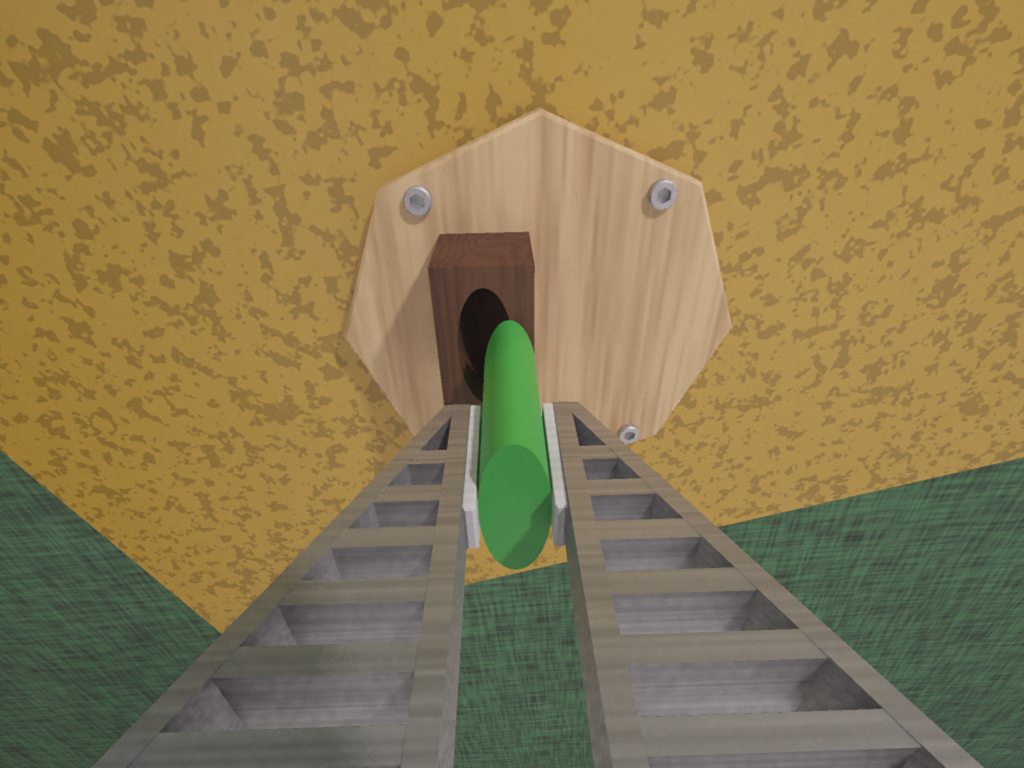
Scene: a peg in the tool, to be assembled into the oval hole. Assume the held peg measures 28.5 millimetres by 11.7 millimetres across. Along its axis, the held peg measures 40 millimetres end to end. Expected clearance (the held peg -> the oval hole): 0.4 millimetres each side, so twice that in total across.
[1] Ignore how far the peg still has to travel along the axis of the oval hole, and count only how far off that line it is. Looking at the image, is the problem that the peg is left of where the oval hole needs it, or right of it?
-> It's right of it.
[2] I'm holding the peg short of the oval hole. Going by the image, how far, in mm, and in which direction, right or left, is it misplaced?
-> 5.5 mm, right
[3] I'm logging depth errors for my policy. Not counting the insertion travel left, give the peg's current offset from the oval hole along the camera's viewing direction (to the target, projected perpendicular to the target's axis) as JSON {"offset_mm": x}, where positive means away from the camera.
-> {"offset_mm": 6.0}
